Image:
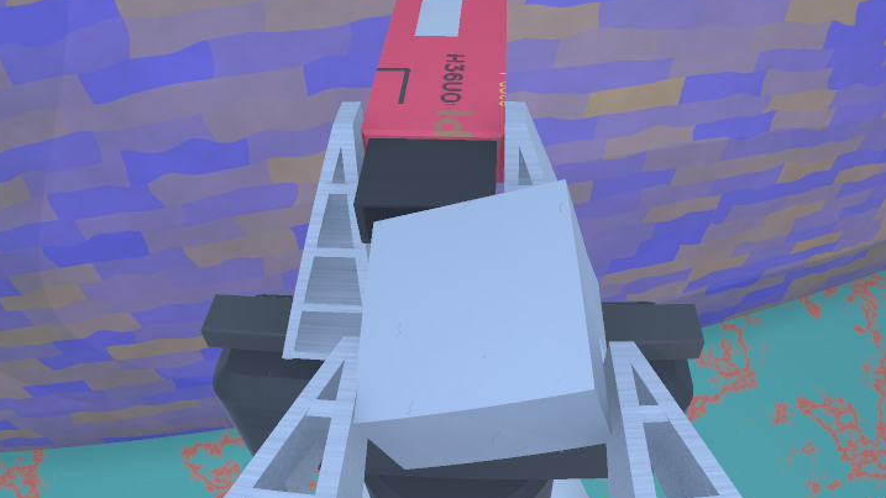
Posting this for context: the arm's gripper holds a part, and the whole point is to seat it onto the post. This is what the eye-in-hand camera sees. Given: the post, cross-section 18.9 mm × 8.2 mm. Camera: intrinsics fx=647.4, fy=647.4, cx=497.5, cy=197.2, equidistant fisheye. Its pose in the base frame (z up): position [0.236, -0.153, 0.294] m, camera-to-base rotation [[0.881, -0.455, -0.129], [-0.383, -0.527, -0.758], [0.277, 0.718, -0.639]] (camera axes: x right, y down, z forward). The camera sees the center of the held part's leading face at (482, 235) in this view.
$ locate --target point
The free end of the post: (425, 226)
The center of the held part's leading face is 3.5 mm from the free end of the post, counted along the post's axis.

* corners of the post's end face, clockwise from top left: (353, 204), (495, 208), (494, 247), (361, 243)
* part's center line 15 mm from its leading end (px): (485, 333)
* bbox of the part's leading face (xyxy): [373, 177, 585, 283]
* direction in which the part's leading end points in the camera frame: [-0.03, -0.72, 0.70]
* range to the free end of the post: 8.9 cm
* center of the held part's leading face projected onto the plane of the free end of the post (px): (483, 215)
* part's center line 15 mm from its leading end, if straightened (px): (478, 335)

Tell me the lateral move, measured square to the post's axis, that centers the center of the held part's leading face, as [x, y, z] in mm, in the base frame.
[-8.1, 0.8, -2.3]

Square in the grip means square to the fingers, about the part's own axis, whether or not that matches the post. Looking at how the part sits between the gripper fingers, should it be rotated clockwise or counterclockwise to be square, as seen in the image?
Clockwise

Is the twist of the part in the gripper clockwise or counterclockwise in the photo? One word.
counterclockwise

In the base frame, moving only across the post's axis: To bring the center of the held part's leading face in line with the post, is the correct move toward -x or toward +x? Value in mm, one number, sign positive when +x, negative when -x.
-8.1

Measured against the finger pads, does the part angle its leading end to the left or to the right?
left

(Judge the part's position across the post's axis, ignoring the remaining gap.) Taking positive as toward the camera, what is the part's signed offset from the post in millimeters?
+3.3 mm

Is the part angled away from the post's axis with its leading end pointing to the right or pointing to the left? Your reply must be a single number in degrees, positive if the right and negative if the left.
-2.7

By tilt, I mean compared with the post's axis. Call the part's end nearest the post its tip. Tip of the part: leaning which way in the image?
Left

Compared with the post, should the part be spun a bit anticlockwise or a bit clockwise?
clockwise

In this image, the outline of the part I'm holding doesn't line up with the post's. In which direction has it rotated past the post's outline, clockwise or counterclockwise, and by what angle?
Counterclockwise, 17.0°.

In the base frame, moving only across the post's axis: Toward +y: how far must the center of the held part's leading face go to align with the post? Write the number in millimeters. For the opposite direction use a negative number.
0.8

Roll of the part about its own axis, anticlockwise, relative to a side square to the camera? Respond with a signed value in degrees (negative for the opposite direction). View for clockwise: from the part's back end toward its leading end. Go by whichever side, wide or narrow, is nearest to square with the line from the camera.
16.1

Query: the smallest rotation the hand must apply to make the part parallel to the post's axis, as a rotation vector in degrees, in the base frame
[0, -3, 0]
